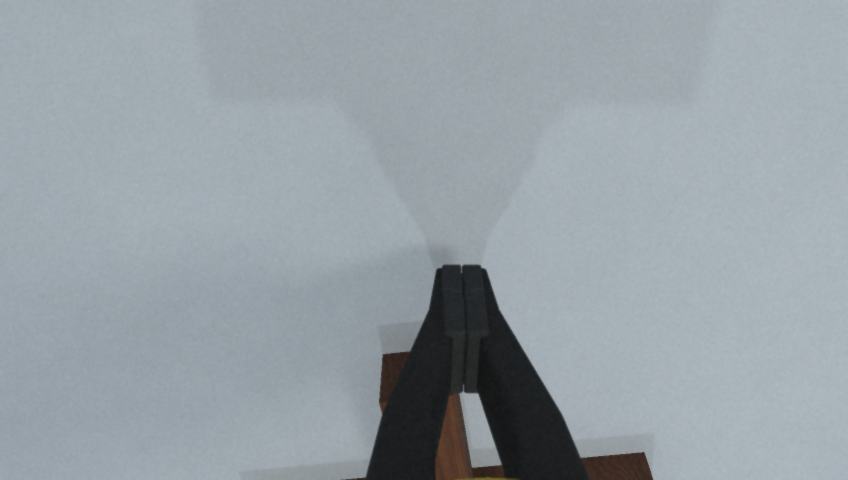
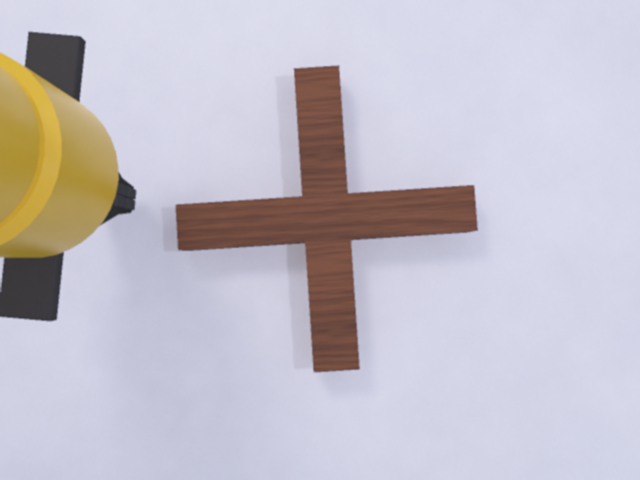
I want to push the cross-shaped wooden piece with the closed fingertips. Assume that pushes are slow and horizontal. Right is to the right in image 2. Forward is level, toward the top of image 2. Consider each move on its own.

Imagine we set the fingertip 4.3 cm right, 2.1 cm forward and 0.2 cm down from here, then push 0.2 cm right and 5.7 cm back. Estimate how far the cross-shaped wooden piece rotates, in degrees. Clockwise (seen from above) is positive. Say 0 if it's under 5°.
-28

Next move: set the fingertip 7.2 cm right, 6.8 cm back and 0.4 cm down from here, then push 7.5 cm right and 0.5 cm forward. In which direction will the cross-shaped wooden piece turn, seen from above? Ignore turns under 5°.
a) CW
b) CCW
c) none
b

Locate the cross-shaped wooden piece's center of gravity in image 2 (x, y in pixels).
[326, 219]

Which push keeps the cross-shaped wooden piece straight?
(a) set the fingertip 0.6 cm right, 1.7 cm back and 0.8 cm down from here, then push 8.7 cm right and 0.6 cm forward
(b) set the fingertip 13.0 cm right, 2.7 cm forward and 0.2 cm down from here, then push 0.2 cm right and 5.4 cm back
(a)

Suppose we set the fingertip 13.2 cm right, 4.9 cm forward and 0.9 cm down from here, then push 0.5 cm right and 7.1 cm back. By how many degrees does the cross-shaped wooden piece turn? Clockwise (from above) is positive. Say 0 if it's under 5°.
24

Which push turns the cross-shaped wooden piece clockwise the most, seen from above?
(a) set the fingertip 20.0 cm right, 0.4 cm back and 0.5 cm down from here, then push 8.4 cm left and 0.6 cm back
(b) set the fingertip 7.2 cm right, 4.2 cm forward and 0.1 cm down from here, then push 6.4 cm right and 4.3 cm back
(b)

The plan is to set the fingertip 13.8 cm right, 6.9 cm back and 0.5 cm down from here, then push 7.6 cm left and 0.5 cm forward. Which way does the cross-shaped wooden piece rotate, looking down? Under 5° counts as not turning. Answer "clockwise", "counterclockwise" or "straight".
clockwise

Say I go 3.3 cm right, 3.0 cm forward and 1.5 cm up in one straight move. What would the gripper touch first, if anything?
Nothing

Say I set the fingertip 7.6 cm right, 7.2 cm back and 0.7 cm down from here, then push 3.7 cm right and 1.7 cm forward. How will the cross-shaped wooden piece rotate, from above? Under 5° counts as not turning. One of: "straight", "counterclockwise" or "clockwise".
counterclockwise

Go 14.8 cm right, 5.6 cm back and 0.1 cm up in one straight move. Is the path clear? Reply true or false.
false

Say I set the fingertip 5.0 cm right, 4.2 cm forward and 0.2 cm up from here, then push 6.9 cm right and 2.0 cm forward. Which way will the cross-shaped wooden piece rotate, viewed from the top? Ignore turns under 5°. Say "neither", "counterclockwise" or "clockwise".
clockwise

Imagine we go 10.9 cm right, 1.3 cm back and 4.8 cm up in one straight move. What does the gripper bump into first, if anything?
Nothing

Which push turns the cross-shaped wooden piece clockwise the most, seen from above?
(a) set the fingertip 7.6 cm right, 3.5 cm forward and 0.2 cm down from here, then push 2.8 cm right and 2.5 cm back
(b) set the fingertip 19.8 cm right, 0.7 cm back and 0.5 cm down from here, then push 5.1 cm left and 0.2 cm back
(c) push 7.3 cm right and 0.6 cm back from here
(a)
